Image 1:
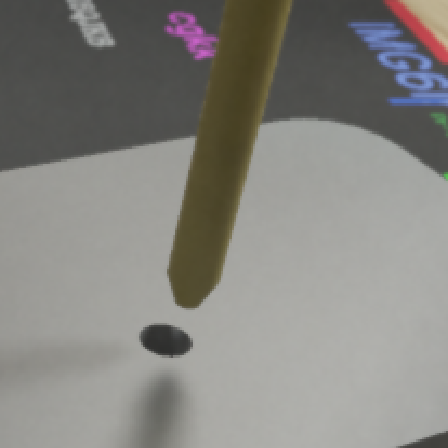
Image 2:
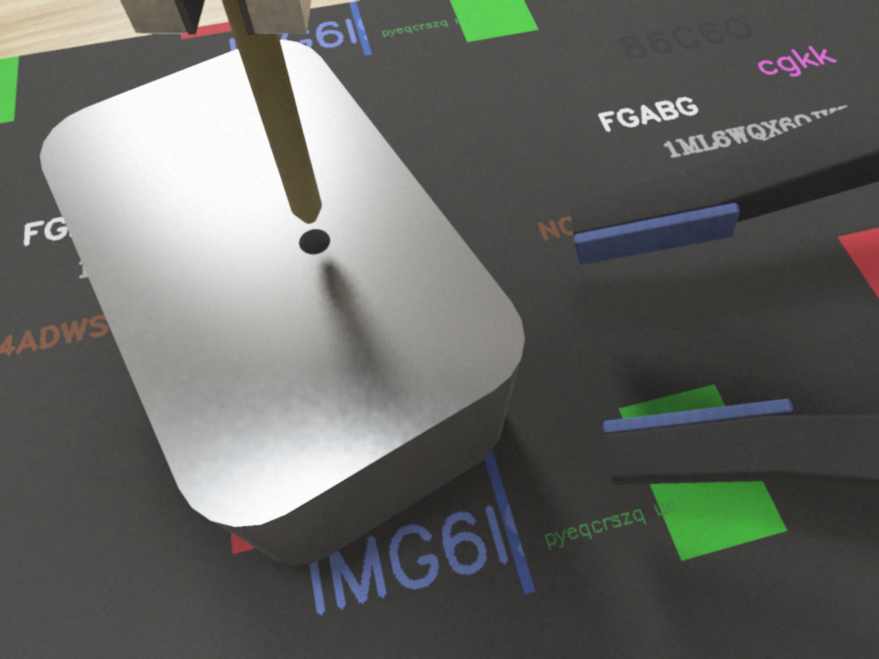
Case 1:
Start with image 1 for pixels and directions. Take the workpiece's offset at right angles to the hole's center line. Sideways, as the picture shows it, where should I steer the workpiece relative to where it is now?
Further left

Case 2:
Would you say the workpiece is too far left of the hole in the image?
No
